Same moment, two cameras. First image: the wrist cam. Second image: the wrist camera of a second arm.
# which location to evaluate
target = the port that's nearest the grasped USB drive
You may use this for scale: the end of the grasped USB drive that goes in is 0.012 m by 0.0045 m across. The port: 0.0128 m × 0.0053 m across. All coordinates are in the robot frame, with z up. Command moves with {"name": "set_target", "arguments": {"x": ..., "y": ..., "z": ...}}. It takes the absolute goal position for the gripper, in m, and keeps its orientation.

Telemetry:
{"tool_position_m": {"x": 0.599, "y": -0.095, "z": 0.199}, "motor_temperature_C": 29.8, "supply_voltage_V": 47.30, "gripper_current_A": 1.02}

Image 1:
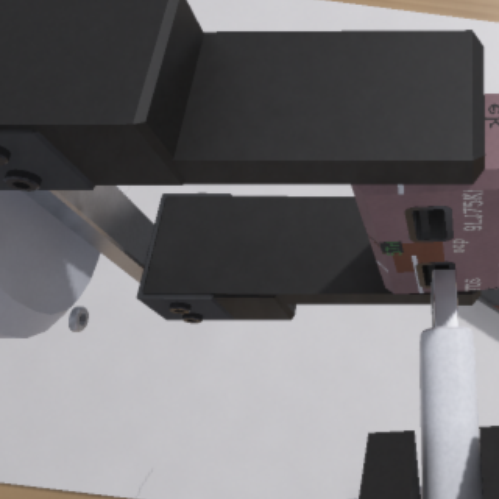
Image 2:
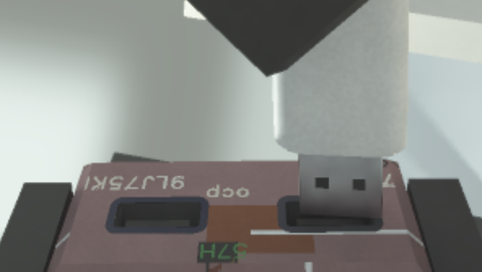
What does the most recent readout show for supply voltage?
47.30 V
